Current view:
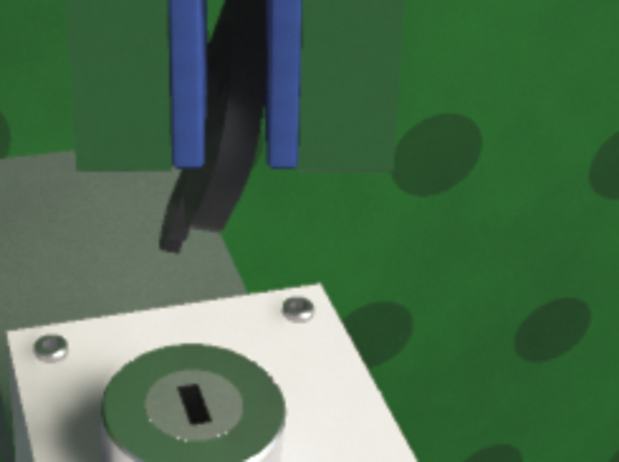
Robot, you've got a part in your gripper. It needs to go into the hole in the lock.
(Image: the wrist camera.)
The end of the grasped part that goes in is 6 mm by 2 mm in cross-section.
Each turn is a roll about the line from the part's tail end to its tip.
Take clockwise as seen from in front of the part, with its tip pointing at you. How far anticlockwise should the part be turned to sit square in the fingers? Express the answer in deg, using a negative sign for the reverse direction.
-4.3
